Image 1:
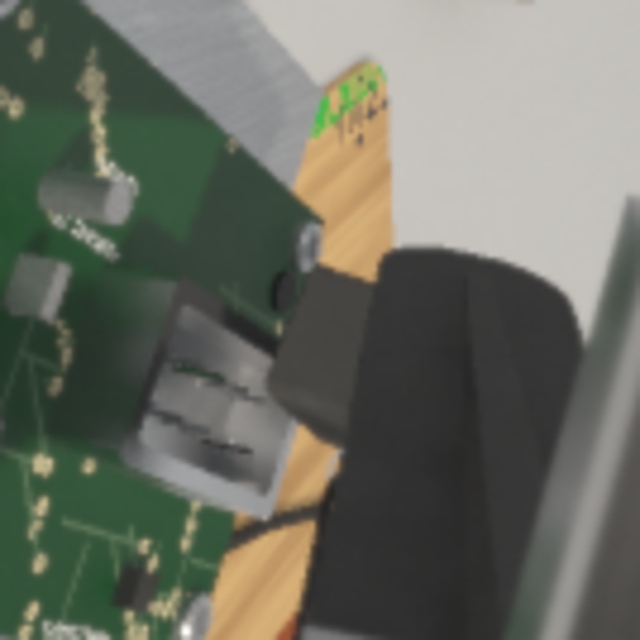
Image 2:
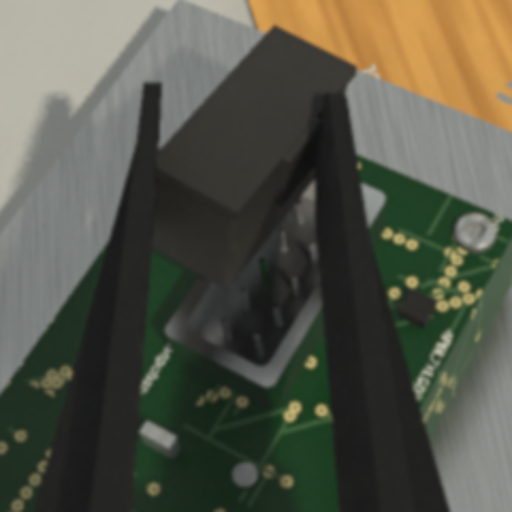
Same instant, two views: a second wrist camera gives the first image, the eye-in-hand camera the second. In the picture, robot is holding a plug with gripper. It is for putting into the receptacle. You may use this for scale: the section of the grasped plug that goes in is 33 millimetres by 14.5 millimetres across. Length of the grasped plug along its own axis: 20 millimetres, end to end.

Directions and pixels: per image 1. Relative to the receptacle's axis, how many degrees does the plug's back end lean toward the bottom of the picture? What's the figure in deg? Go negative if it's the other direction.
7
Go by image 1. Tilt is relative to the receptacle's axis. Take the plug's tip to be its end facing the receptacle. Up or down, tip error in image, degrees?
Up 7°
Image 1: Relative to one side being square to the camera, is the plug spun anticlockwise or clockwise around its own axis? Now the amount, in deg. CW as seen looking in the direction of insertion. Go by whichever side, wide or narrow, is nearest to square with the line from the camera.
clockwise, 8°
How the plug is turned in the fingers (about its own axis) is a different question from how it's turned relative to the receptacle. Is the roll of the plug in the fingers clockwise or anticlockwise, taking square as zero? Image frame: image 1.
clockwise
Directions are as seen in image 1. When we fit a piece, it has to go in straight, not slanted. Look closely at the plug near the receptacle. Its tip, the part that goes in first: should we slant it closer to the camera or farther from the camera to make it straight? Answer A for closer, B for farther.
B
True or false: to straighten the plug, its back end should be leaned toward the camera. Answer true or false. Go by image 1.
true
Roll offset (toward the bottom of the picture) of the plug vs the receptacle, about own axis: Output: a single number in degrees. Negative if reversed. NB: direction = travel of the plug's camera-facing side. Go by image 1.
-1
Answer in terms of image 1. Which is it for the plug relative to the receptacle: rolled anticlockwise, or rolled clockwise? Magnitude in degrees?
clockwise, 1°
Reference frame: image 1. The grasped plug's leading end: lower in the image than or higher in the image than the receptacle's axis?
higher
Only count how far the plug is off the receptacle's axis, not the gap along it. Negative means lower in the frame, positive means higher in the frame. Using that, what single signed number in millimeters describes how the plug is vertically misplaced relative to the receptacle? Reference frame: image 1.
+7 mm
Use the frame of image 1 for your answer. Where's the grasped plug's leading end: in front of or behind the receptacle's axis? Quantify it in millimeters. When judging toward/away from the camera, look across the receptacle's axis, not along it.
behind, 6 mm
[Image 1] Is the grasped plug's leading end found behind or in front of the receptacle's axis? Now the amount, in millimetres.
behind, 6 mm
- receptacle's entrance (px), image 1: (228, 407)
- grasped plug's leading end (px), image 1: (315, 357)
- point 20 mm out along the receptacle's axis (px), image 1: (392, 444)
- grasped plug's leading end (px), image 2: (244, 198)
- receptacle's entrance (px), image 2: (277, 262)
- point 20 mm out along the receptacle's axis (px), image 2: (266, 197)
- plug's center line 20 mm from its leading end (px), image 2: (256, 114)
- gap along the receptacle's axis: 6 mm
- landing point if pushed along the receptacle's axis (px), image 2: (248, 218)
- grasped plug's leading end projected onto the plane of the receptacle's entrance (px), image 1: (267, 347)
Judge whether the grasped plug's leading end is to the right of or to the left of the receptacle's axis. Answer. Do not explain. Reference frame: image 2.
left
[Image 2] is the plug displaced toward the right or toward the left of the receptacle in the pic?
toward the left
